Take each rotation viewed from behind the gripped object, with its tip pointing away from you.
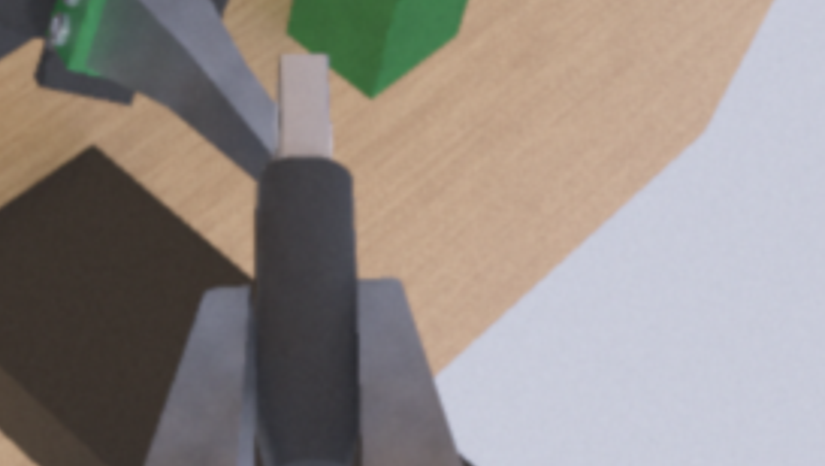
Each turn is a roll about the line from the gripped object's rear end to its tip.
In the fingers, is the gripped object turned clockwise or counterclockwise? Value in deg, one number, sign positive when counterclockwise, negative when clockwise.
-8
